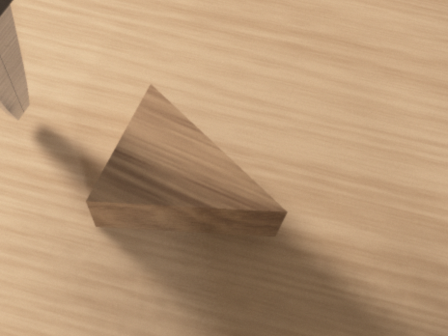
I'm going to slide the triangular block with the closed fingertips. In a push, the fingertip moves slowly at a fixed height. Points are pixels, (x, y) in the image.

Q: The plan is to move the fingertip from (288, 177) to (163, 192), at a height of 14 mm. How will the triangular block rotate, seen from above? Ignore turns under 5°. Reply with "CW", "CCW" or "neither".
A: CW
